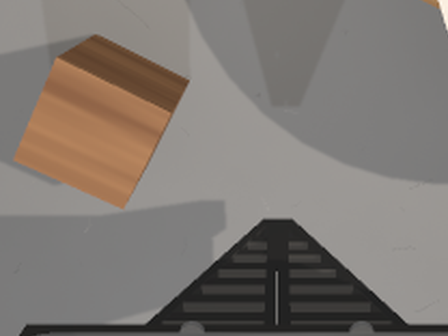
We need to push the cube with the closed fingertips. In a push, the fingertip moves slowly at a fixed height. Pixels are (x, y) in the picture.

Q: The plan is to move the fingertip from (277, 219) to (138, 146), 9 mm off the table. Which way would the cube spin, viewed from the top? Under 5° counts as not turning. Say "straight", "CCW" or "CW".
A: CW
